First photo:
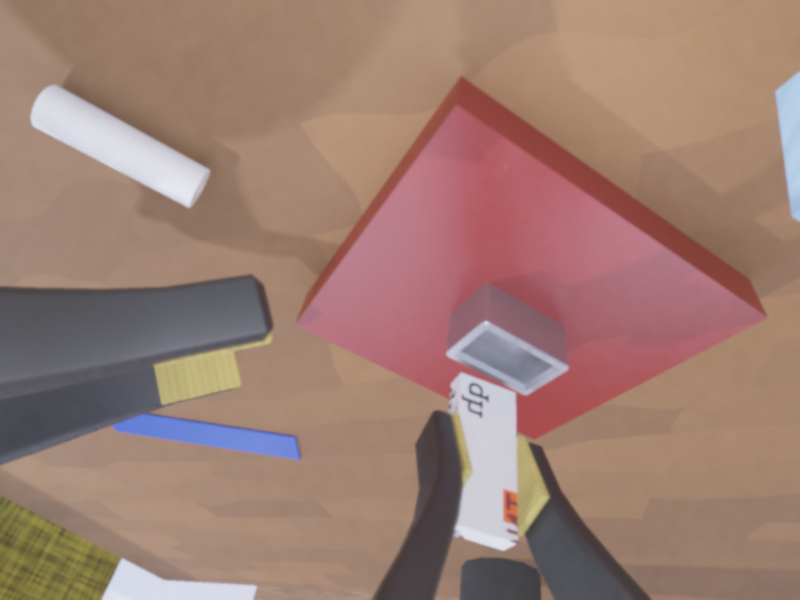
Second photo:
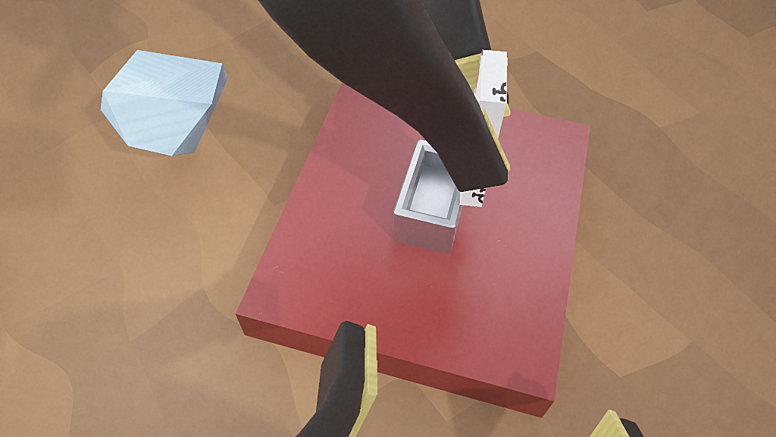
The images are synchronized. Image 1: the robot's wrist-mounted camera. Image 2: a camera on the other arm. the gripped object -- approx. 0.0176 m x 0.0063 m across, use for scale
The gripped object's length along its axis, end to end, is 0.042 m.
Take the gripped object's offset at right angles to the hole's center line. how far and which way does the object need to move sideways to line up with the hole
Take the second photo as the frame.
10.7 mm left

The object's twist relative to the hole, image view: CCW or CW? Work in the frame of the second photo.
CCW

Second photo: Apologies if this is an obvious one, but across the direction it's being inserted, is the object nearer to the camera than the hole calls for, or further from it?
nearer

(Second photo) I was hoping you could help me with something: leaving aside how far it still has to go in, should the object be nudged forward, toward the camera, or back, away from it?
back

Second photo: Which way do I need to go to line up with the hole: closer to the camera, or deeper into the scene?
Deeper into the scene.
